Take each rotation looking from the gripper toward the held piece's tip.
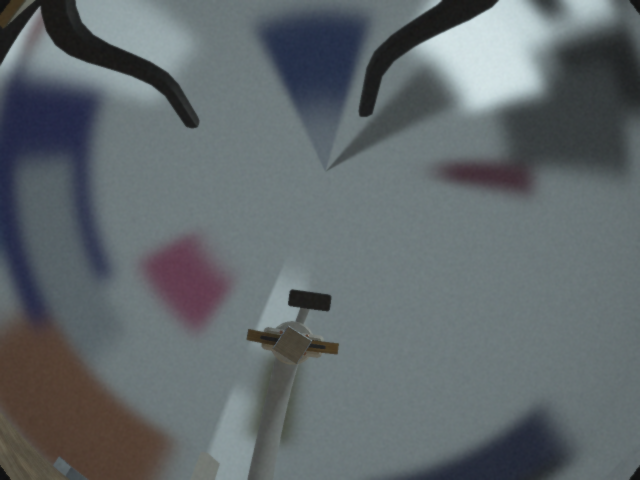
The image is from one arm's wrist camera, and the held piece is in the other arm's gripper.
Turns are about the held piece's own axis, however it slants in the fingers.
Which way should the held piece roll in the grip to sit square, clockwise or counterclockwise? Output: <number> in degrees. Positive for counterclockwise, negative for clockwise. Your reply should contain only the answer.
-24
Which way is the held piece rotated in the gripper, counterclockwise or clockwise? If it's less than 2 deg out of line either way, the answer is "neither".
counterclockwise
